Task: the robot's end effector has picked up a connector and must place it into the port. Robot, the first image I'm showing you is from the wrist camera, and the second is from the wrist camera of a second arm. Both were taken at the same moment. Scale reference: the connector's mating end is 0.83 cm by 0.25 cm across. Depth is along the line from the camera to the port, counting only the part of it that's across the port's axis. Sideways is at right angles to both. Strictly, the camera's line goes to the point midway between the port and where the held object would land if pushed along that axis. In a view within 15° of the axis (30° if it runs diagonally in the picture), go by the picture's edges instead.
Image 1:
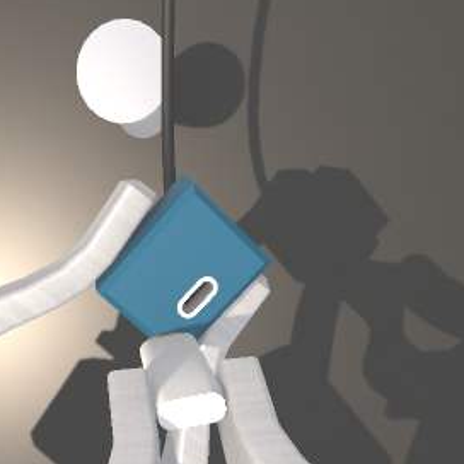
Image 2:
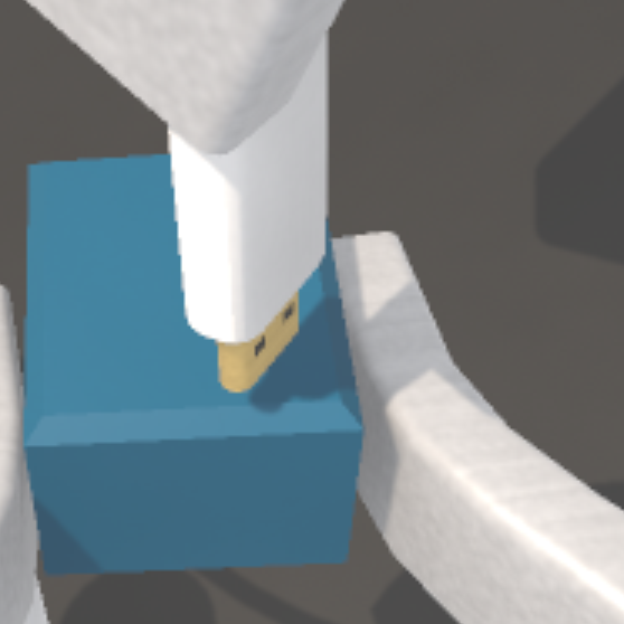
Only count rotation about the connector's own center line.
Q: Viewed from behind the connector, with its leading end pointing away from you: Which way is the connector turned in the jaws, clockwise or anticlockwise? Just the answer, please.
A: anticlockwise
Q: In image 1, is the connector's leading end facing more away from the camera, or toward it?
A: away
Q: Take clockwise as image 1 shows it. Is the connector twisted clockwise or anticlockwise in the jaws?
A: anticlockwise
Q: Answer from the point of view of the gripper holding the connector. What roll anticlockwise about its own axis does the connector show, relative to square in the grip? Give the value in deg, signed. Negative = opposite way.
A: +5
